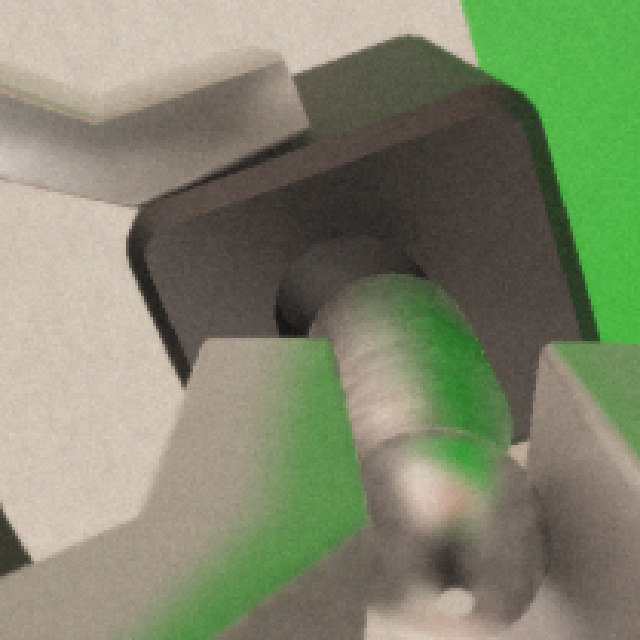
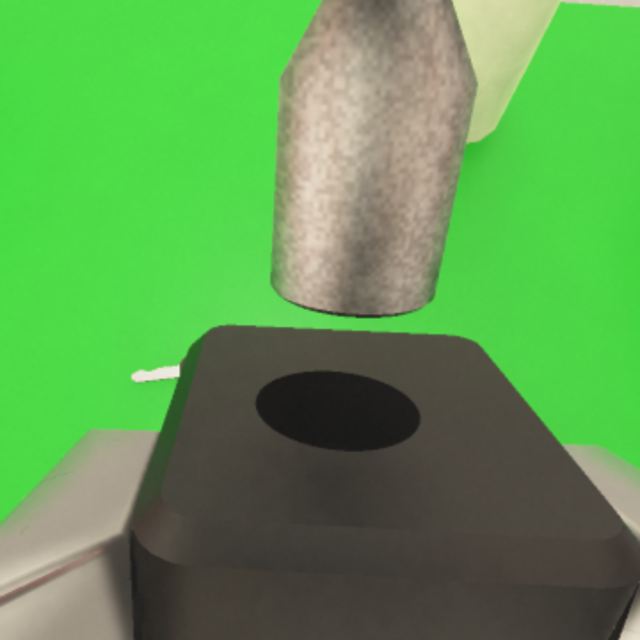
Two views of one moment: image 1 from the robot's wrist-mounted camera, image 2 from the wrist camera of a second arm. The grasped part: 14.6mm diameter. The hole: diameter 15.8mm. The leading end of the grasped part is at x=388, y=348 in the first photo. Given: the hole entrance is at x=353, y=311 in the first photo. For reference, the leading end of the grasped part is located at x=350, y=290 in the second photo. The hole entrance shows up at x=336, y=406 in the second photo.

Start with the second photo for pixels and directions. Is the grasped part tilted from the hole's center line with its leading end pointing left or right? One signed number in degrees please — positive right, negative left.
0.3
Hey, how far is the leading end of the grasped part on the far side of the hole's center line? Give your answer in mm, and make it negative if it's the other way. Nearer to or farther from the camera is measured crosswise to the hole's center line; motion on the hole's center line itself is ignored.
2.2
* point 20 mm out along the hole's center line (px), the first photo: x=376, y=400
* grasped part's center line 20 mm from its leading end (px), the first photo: x=418, y=462
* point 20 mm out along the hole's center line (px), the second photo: x=365, y=184
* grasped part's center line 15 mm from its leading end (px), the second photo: x=373, y=99
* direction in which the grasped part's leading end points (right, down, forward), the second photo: [-0.02, 0.85, 0.52]
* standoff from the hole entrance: 10.8 mm
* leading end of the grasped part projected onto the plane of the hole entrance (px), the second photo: x=337, y=395
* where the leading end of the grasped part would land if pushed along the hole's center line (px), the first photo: x=375, y=306
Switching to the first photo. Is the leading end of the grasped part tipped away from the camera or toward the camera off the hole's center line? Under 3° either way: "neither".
neither
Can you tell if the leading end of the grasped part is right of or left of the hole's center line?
right
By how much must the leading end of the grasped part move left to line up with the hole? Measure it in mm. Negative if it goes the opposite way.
2.2
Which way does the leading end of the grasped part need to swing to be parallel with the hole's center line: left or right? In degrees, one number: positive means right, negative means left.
-1.1
